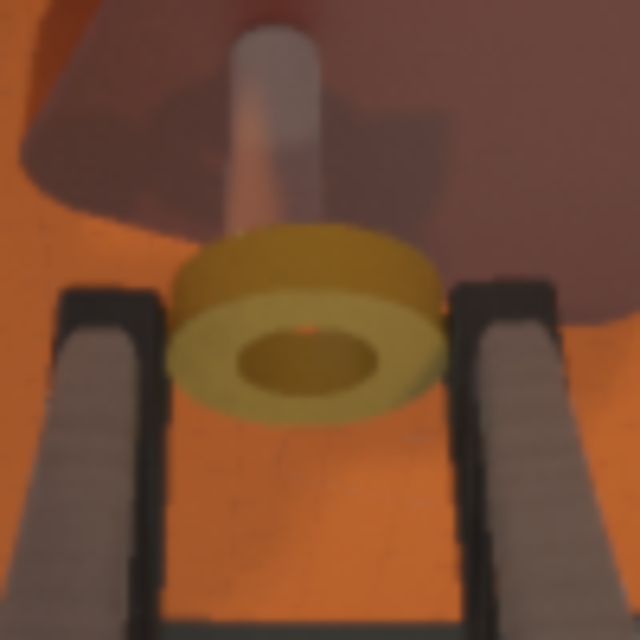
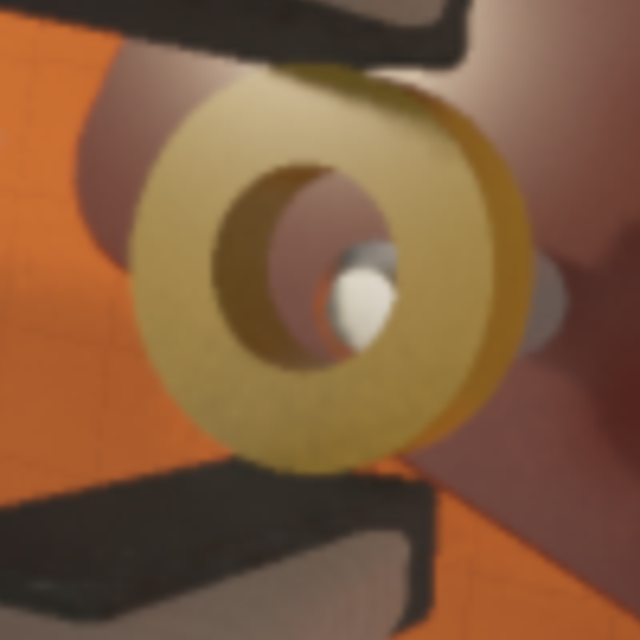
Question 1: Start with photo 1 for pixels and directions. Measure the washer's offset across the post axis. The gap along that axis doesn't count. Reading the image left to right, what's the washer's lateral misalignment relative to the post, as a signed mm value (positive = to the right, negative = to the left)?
+3 mm

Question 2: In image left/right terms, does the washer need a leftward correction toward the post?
Yes
